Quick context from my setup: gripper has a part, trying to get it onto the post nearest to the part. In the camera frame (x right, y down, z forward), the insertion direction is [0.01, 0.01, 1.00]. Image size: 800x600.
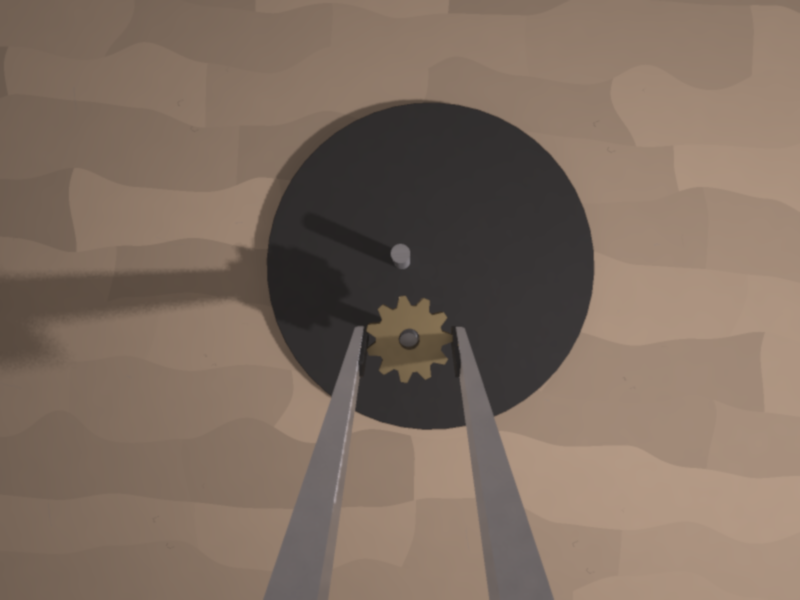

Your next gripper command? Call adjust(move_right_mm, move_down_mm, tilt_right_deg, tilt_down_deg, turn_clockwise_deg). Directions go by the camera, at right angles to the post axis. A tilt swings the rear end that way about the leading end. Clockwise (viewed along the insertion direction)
adjust(0.1, 2.6, -2, -1, 0)
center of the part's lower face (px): (408, 336)
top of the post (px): (408, 342)
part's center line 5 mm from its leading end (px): (408, 337)
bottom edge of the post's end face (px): (408, 352)
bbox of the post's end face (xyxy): [399, 333, 418, 352]
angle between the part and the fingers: 32°
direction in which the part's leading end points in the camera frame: [-0.03, -0.02, 1.00]
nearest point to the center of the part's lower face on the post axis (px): (408, 343)
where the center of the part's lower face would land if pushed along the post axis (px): (408, 336)
